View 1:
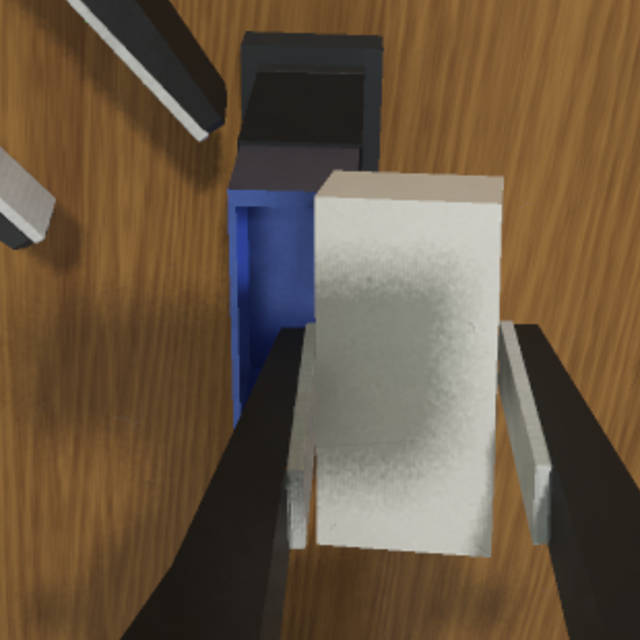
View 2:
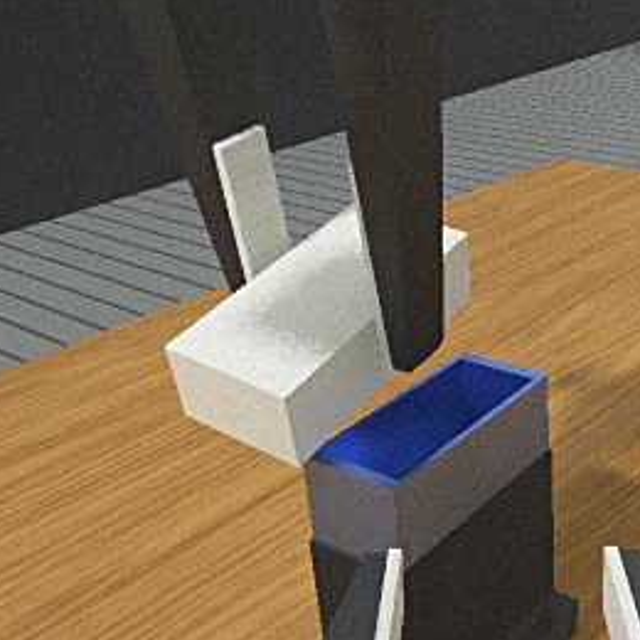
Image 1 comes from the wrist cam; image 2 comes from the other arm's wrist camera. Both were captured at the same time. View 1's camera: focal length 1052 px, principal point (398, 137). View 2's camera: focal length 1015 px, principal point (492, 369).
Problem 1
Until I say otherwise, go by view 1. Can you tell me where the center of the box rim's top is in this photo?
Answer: (292, 321)
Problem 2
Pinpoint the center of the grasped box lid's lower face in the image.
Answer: (416, 338)
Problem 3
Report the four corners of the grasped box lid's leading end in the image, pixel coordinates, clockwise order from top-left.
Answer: (334, 170), (503, 176), (493, 499), (335, 488)
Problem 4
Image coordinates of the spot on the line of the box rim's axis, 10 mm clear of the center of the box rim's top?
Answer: (288, 355)
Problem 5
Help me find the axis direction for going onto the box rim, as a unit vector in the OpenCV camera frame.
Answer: [-0.02, -0.40, 0.92]
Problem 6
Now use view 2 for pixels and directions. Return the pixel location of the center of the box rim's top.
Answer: (432, 413)
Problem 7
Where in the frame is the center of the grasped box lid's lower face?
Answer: (337, 354)
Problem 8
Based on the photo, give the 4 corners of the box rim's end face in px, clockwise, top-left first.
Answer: (301, 456), (464, 352), (547, 374), (392, 490)
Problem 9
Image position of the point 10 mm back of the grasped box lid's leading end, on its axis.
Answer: (330, 314)
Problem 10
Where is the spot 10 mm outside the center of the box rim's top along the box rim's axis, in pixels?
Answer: (429, 366)
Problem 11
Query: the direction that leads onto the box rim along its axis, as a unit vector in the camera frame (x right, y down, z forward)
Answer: [0.04, 0.89, 0.45]
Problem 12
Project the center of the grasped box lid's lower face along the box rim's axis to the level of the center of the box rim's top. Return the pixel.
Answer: (341, 393)
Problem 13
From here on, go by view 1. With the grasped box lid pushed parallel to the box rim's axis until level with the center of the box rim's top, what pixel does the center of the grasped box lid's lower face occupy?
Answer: (414, 309)
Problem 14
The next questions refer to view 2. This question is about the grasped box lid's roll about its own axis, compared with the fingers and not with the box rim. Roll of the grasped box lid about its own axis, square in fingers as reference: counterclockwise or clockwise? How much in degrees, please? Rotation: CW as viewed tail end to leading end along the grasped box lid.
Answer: 1° clockwise
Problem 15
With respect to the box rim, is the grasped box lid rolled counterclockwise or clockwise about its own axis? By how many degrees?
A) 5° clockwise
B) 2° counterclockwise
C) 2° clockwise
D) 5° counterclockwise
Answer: B
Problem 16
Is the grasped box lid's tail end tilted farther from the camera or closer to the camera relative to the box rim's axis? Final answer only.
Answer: Closer
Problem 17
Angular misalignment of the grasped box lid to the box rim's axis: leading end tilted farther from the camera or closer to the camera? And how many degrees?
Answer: 14° farther
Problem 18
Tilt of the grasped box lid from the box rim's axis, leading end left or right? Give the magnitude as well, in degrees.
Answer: 1° right
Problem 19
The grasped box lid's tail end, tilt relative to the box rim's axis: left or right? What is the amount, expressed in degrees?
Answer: 1° left
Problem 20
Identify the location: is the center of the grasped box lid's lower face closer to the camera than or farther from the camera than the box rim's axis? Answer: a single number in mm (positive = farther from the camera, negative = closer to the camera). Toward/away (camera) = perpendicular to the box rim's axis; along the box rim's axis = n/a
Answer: 12
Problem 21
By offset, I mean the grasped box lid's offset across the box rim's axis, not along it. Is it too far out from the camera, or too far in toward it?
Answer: Too far out from the camera, 12 mm.
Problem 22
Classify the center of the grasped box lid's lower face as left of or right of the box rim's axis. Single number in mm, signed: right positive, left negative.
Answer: -17
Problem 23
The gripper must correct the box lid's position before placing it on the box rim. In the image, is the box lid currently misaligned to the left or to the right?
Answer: To the left
